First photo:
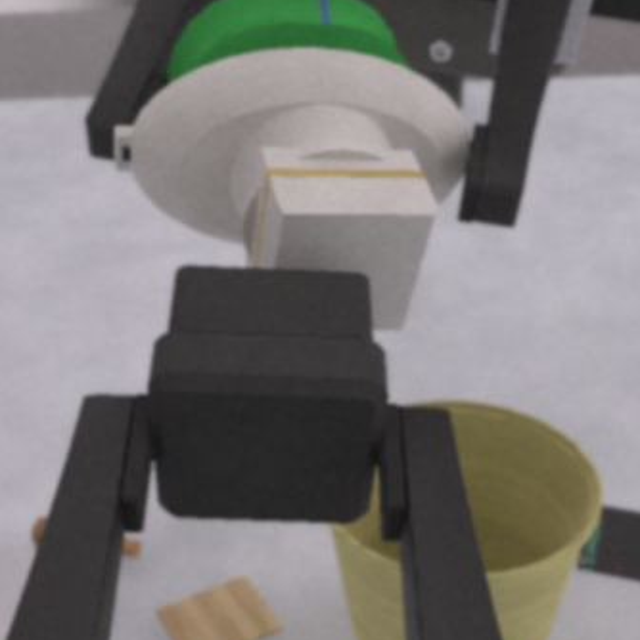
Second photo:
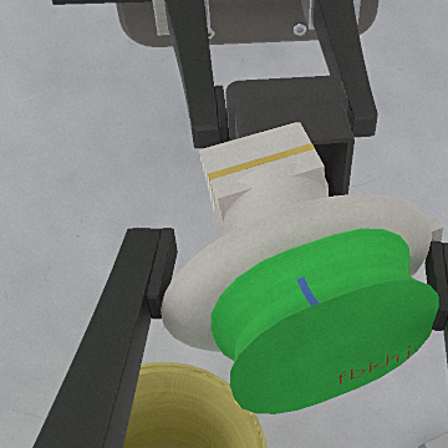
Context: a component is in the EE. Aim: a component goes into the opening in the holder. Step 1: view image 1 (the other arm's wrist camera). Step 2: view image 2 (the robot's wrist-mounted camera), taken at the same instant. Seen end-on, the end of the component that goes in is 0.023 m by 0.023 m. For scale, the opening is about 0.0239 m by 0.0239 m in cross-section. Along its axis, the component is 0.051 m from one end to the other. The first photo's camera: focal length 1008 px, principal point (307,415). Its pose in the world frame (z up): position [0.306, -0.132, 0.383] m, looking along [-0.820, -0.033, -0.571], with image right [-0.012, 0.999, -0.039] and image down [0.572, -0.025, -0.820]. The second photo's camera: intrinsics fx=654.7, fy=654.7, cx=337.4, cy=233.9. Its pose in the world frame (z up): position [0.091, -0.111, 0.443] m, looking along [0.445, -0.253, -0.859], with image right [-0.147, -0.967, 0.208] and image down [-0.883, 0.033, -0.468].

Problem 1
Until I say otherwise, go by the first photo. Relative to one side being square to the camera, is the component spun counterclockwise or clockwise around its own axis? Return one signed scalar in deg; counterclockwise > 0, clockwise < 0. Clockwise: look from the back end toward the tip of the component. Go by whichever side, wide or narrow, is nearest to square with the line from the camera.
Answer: 25.1
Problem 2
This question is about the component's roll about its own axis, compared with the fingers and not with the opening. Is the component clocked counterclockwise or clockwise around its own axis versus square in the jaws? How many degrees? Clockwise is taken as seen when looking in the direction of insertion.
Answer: 5.0° counterclockwise
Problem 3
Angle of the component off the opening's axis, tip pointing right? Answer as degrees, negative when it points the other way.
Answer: 11.6
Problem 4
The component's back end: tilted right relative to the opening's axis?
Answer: No
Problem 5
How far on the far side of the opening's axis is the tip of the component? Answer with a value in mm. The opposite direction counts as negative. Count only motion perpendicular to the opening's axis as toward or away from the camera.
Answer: -8.5
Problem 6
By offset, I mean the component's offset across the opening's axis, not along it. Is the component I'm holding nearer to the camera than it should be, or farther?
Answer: It's nearer than it should be.
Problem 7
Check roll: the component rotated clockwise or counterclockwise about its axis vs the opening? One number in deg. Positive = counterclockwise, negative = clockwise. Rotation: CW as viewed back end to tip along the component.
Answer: 5.6
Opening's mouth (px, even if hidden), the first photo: (270,337)
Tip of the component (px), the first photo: (347,276)
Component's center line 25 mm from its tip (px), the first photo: (312,177)
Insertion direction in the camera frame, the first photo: [0.00, 0.75, -0.66]
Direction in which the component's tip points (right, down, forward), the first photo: [0.20, 0.73, -0.66]
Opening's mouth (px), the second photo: (297,182)
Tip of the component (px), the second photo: (254,170)
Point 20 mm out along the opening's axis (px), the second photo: (310,243)
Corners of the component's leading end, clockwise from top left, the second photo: (200,149), (296,122), (301,188), (216,214)
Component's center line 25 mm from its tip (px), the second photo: (291,250)
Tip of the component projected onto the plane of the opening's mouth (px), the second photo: (252,158)
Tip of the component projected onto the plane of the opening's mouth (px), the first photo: (347,294)
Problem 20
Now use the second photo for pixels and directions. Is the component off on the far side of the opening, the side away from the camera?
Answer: No
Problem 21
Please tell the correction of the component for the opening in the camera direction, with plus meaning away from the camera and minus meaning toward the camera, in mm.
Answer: +10.5 mm
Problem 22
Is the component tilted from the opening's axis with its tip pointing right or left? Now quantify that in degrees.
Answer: 11.2° left
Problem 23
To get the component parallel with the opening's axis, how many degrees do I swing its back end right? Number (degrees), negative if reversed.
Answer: -11.2
